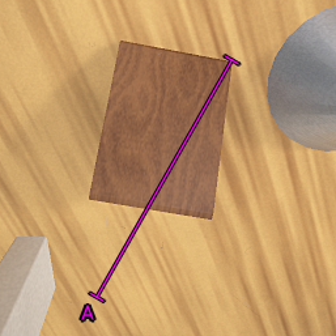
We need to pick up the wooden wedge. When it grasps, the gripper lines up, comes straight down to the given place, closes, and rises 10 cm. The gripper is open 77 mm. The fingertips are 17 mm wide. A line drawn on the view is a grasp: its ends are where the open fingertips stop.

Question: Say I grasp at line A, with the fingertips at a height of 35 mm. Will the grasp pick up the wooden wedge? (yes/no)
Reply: no
